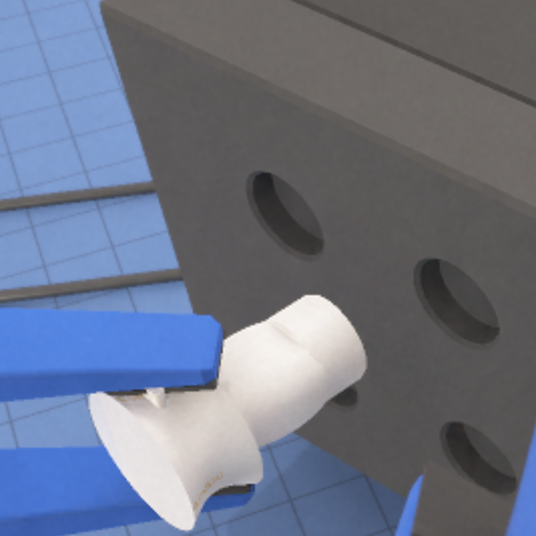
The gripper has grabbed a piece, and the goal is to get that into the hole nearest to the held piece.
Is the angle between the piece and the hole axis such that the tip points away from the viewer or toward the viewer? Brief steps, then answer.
Tip at (335,335)
30 mm back along its center line: (186,432)
If it were straight, that would be at (201,445)
The difference has a component of 4.4 px away from the viewer
At about 2.34 px/mm, that's 4.4 / 2.34 = 1.9 mm
Its tail end leans asin(1.9 / 30) = 4° that way, so its tip points toward the viewer
Answer: toward
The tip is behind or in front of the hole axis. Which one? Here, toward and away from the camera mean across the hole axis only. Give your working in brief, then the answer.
Tip at (335,335), hole at (455,304)
Gap along the axis ≈ 18.5 mm
Pushed straight in, it lands at (410,274)
Its miss has a component of 14.7 px away from the viewer
Scale that way ≈ 2.94 px/mm
Offset = 14.7 / 2.94 = 5.0 mm
Answer: behind
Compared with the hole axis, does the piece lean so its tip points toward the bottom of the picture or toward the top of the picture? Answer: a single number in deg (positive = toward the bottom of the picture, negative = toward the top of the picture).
+6
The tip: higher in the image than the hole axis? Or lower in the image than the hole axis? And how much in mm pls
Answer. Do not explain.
higher, 9.0 mm
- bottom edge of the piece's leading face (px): (363,373)
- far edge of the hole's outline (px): (435,320)
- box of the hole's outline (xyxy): [416, 261, 495, 346]
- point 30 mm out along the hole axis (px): (333,409)
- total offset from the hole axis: 10.3 mm
